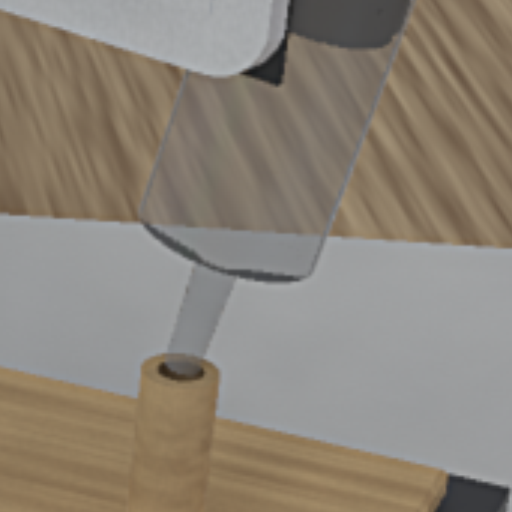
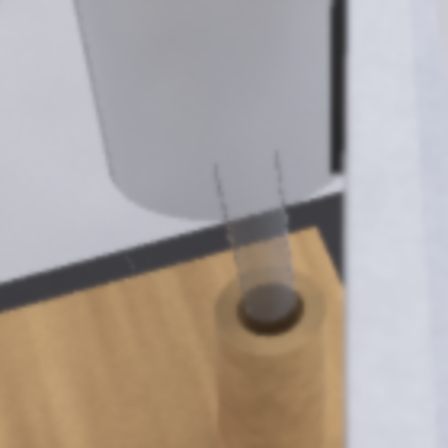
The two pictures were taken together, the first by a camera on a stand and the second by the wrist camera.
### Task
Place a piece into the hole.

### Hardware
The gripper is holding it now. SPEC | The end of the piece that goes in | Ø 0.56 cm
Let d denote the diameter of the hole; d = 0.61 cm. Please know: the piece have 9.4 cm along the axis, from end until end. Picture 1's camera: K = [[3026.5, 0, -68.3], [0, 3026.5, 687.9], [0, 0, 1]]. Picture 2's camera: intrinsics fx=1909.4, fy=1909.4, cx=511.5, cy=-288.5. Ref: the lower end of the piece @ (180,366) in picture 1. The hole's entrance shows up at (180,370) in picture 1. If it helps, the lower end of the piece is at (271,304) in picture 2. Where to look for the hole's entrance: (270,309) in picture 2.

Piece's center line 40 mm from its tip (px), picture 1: (284,76)
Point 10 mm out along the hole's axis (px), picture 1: (188,298)
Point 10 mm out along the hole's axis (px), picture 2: (269,231)
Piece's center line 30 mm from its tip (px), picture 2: (221,20)
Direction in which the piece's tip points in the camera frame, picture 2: [0.09, 0.92, 0.39]
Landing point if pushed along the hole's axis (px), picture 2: (271,309)
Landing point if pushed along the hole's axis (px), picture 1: (180,371)

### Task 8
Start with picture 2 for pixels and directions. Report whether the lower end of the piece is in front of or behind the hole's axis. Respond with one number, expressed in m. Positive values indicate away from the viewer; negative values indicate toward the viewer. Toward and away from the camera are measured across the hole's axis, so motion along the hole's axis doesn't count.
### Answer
0.0000

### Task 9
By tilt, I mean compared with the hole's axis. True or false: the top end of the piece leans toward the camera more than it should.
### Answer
False

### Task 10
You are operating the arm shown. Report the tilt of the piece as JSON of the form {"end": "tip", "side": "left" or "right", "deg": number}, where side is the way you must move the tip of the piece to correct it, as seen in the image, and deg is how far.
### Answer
{"end": "tip", "side": "left", "deg": 7}

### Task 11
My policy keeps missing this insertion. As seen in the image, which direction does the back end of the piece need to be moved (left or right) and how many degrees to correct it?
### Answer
Right, 7 degrees

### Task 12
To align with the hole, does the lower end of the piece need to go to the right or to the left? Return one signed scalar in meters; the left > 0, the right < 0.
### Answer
0.0001
